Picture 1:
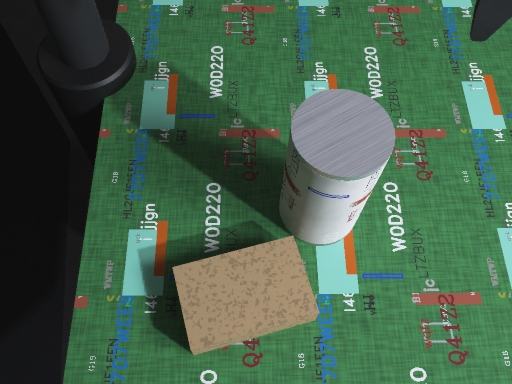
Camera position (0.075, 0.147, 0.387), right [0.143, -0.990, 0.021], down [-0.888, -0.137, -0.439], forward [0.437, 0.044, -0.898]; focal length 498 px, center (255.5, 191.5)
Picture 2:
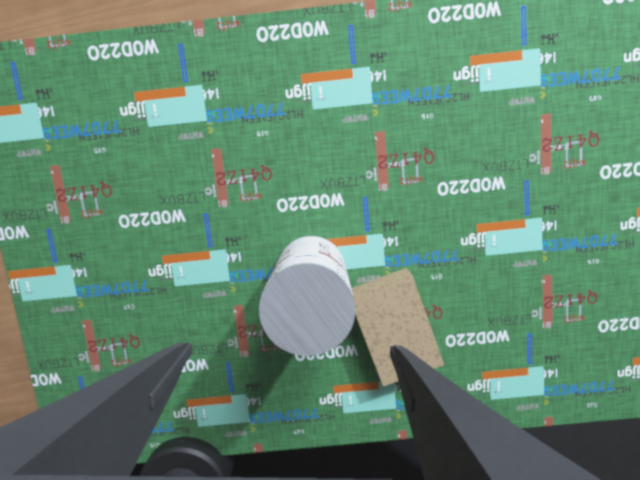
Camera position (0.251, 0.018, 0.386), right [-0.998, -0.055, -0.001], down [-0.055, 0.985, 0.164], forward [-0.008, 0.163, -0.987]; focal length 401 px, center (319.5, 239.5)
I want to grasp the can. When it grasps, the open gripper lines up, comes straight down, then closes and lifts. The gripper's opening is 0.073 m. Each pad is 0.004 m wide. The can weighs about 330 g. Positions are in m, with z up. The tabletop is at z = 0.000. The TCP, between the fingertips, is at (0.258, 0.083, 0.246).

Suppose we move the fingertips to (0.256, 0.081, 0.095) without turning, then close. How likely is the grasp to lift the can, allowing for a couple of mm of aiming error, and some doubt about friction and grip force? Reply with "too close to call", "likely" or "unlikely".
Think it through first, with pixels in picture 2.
Open fingertips: (259, 257) and (357, 258)
Their height above the table: 0.095 m
Way in: clear.
The fingers overlap it by 0.027 m from their tips.
They meet a corner or a slope.
That's too steep for friction to hold.
Answer: unlikely

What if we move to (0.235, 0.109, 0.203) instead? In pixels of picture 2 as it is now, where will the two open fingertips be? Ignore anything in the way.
(268, 362) and (418, 364)

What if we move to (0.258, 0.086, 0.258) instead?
(181, 369) and (394, 371)

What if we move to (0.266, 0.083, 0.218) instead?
(194, 320) and (360, 322)
